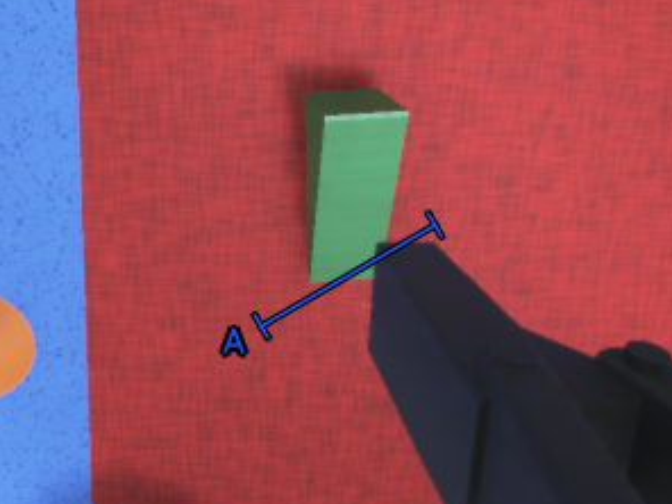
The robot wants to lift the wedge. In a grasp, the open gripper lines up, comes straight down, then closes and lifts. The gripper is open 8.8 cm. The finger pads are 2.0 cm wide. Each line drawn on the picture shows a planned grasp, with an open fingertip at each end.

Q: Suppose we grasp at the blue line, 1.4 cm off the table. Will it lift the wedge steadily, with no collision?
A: No.
